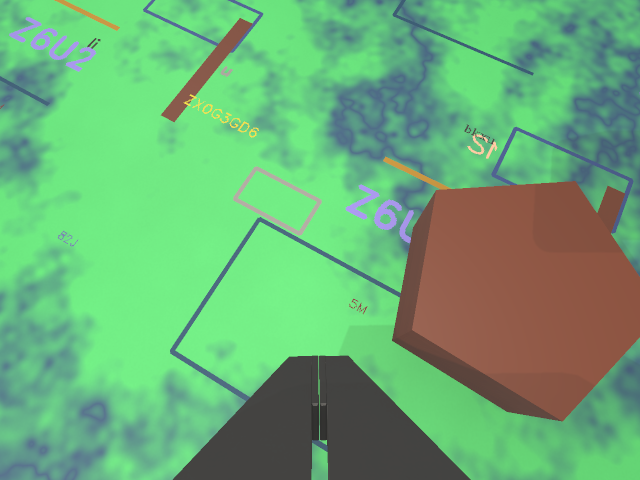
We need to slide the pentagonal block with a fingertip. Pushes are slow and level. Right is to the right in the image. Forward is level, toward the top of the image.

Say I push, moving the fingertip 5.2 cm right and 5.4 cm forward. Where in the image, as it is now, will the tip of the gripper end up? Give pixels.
[468, 209]

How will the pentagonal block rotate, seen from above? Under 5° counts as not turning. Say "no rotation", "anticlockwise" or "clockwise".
clockwise

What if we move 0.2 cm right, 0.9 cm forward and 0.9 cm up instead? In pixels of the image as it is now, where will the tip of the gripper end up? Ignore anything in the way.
[326, 339]

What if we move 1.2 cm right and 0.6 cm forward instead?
[358, 352]

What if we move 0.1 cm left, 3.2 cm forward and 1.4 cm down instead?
[315, 279]

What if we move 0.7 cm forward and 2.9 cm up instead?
[318, 340]
